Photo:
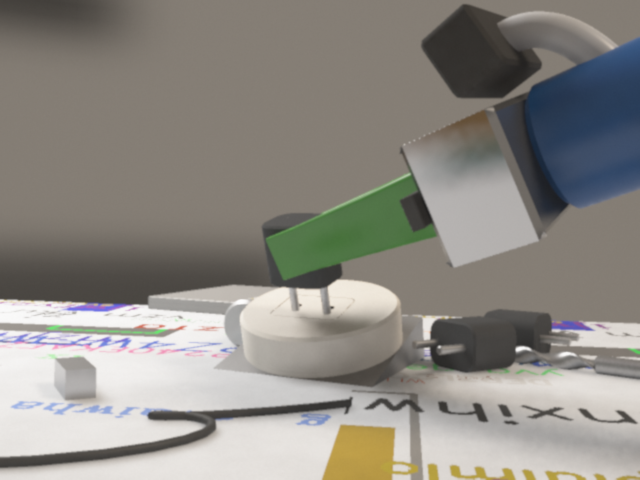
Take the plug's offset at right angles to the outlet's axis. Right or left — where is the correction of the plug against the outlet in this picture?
Right

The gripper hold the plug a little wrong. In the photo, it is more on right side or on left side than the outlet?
Left side

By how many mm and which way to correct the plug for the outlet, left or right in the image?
1 mm right

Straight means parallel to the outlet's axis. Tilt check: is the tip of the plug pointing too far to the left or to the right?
right

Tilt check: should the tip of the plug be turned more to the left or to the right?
left

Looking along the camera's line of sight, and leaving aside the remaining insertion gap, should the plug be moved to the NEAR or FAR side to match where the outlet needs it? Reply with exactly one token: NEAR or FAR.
FAR

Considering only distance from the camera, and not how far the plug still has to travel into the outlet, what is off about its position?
It is too close to the camera

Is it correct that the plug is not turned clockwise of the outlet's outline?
No

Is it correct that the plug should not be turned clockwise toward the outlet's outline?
Yes
